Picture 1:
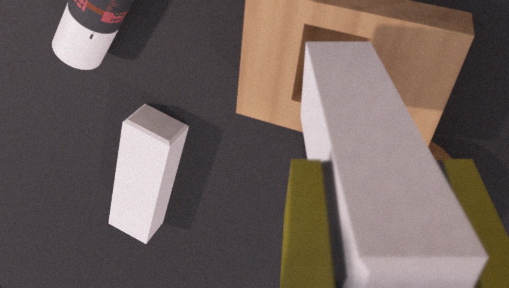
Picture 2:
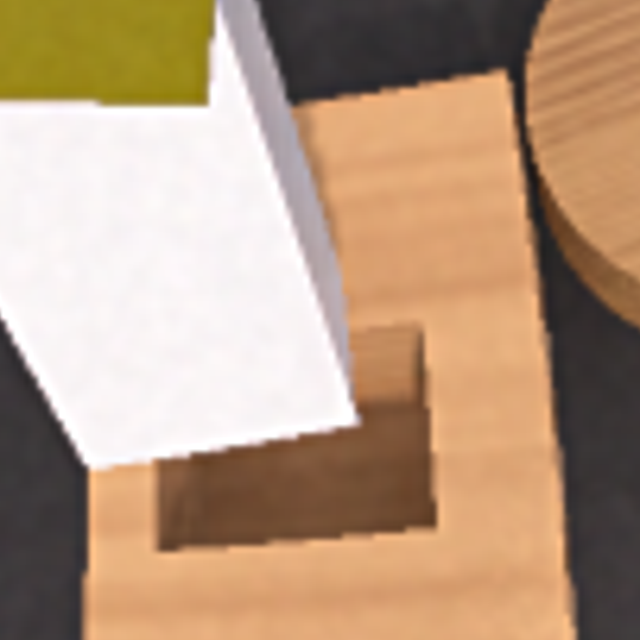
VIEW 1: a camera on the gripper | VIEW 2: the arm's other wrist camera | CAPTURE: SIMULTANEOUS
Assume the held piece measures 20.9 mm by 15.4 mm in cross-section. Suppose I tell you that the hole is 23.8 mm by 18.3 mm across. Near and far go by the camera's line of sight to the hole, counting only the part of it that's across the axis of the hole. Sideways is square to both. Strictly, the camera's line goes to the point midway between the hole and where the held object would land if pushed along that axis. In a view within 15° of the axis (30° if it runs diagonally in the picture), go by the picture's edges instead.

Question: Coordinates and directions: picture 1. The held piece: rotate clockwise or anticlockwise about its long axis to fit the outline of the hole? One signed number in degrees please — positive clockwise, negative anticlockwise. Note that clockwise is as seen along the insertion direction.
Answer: 6
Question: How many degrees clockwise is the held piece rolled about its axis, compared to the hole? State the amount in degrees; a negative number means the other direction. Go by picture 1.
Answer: -6
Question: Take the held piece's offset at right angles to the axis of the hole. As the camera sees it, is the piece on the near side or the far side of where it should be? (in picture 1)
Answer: the near side
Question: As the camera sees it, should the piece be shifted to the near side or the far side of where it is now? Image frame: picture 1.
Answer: the far side
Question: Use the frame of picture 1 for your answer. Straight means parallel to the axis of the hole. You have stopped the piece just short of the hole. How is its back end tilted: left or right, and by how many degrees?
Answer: Right, 20°
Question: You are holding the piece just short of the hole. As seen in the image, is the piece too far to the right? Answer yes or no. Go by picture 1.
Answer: Yes
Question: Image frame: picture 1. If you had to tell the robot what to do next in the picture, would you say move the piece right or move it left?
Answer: I'd say move it left.
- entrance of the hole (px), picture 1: [328, 71]
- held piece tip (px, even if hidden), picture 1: [332, 78]
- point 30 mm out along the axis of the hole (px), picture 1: [299, 123]
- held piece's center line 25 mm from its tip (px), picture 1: [350, 134]
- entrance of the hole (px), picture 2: [290, 438]
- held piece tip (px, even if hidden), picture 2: [223, 379]
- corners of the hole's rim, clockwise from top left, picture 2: [156, 352], [422, 320], [437, 528], [156, 552]
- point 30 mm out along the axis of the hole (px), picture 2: [189, 328]
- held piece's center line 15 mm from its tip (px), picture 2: [170, 256]
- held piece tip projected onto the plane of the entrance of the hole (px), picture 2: [254, 411]
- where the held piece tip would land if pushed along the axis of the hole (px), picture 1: [340, 63]
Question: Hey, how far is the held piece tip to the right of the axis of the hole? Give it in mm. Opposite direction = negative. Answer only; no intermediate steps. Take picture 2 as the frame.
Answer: -3.1
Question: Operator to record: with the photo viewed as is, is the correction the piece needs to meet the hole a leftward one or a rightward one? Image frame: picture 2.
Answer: Rightward
